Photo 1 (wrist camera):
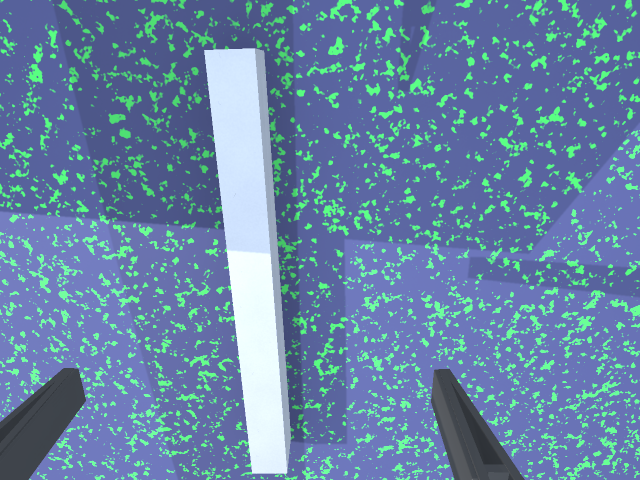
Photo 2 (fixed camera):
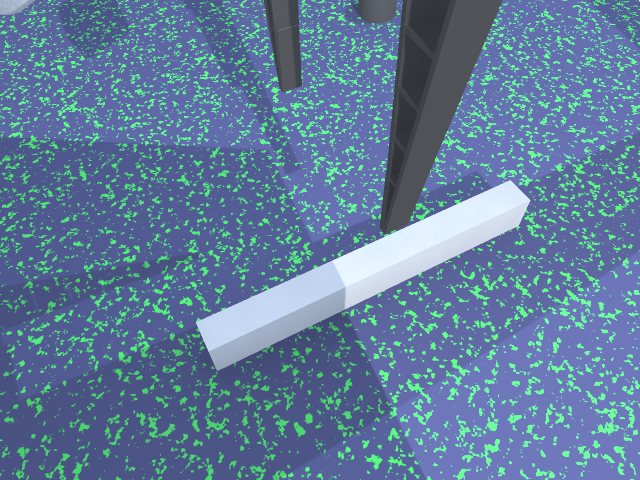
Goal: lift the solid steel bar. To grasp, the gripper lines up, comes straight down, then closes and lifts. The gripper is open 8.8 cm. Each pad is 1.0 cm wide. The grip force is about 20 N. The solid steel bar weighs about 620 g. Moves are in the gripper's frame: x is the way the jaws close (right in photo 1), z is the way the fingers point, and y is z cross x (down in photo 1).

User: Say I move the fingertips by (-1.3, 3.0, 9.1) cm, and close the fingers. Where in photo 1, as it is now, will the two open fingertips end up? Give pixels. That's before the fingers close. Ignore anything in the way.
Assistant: (167, 309) and (357, 309)

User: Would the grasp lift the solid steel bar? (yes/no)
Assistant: yes

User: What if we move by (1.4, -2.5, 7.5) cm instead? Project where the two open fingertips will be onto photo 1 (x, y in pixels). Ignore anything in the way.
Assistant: (203, 204) and (431, 202)

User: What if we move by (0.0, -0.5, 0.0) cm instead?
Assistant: (79, 369) and (433, 370)

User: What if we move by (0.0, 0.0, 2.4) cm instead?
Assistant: (122, 333) and (415, 333)

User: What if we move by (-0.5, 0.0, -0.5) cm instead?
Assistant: (52, 398) and (417, 400)

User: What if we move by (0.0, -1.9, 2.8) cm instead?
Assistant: (119, 271) and (417, 270)
